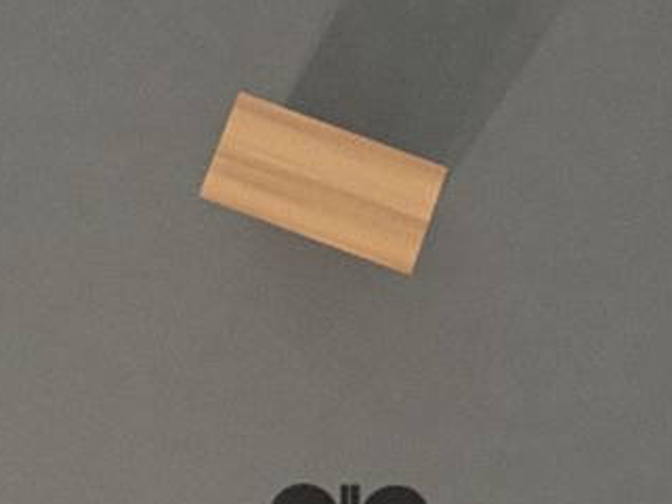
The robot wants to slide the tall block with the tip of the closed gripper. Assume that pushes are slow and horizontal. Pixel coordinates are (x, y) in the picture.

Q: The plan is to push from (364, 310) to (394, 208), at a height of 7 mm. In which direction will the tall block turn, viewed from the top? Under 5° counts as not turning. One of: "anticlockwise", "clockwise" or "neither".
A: anticlockwise
